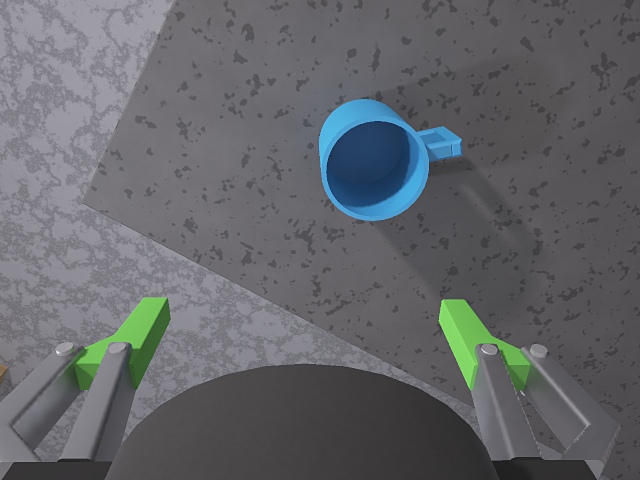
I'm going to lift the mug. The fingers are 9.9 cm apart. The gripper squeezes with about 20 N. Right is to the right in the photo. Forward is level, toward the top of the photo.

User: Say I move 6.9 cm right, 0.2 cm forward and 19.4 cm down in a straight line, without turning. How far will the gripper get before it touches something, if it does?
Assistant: About 17.9 cm
